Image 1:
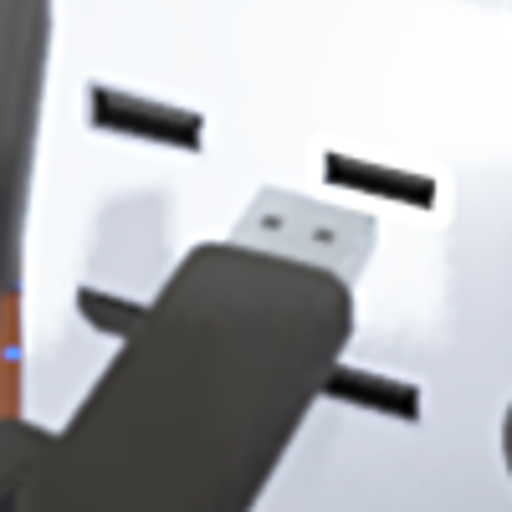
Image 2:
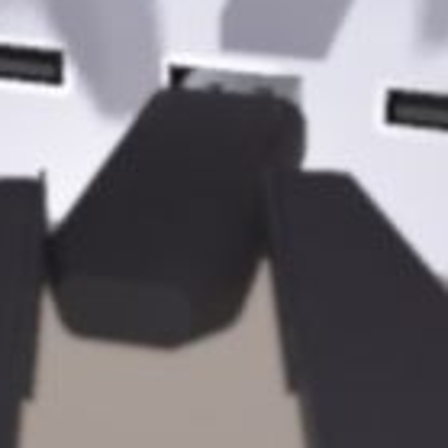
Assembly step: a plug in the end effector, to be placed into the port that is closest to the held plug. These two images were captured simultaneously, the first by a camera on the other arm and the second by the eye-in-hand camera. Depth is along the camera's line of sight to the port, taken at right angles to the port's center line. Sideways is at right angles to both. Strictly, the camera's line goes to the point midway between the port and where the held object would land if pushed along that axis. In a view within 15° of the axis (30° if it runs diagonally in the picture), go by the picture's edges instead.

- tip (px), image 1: (320, 213)
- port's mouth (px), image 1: (379, 180)
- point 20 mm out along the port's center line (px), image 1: (302, 290)
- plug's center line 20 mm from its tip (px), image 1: (237, 342)
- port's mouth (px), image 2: (219, 86)
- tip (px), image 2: (248, 89)
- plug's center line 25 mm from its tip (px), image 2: (198, 179)
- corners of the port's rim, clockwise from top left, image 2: (167, 61), (274, 73), (272, 112), (166, 99)
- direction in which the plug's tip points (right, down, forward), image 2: [0.26, -0.35, 0.90]
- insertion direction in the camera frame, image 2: [0.26, -0.44, 0.86]
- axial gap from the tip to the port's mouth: 4.6 mm
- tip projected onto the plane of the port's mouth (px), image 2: (256, 72)
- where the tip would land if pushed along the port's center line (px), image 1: (337, 189)
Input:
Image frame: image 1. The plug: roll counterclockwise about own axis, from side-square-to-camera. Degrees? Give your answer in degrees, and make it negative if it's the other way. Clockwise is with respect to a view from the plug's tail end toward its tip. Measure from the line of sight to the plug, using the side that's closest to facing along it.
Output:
+25
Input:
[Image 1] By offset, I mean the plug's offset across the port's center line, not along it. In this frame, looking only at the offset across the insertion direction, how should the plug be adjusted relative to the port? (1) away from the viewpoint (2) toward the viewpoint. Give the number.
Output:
2
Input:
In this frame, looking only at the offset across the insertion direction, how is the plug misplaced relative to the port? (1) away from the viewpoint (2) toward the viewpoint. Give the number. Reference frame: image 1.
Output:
1
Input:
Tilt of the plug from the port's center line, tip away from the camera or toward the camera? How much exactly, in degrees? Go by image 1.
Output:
toward, 5°
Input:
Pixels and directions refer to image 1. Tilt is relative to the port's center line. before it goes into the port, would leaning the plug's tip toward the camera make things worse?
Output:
yes
